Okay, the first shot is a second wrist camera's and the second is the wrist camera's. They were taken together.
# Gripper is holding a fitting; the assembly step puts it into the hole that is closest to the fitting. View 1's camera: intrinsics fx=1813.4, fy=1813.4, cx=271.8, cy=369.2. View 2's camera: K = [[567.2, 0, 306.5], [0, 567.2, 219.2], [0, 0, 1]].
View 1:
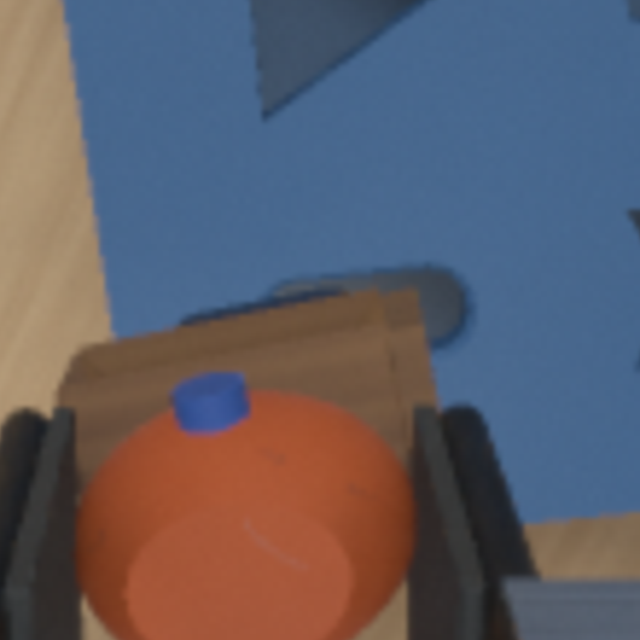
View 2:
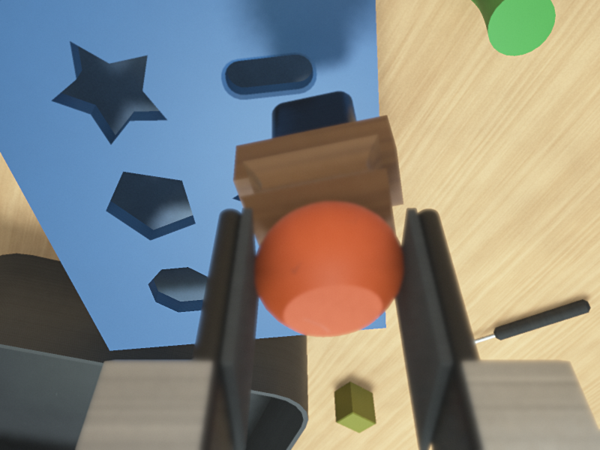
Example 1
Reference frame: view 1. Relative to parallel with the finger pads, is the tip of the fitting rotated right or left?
right
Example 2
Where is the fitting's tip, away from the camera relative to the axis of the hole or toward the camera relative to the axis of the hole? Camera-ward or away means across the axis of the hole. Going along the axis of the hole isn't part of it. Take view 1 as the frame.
toward
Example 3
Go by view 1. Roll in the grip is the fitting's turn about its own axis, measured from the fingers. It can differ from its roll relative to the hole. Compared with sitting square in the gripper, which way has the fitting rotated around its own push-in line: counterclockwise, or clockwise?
It has rotated counterclockwise, by 11.9 degrees.
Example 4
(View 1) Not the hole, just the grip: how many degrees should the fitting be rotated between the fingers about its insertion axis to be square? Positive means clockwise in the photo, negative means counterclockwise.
11.9°
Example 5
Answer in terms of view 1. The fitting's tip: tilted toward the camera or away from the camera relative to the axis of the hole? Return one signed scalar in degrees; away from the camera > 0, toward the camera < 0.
1.4
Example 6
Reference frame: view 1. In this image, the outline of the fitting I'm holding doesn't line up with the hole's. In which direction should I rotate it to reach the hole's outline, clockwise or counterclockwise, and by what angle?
Clockwise, 5.6°.
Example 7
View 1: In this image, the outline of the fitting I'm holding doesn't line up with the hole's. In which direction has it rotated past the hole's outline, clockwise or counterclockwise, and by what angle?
Counterclockwise, 5.6°.
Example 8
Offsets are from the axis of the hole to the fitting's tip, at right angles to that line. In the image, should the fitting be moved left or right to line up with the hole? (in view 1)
Right
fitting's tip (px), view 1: [266, 329]
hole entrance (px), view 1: [365, 320]
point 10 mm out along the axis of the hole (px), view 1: [369, 346]
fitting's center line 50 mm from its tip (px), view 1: [248, 495]
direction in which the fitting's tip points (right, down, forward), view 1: [0.03, -0.31, 0.95]
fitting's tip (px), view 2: [312, 108]
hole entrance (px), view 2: [269, 76]
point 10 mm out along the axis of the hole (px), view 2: [267, 94]
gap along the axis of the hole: 12.7 mm
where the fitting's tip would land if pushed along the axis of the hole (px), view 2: [311, 86]
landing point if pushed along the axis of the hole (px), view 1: [266, 297]
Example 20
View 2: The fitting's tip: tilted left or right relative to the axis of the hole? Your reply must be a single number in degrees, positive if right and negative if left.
-1.8
